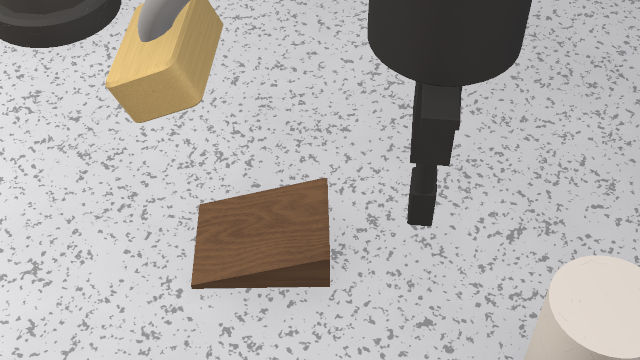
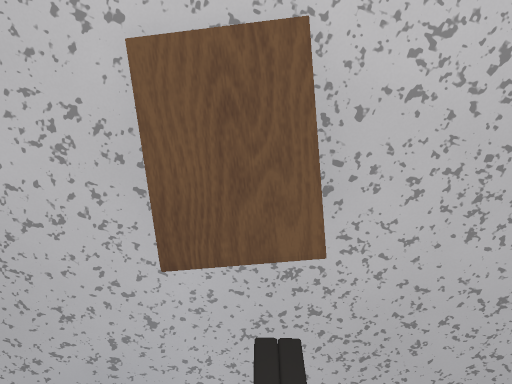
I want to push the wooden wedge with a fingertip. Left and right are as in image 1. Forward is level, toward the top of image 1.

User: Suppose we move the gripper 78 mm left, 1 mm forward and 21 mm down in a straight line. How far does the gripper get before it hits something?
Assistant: About 42 mm
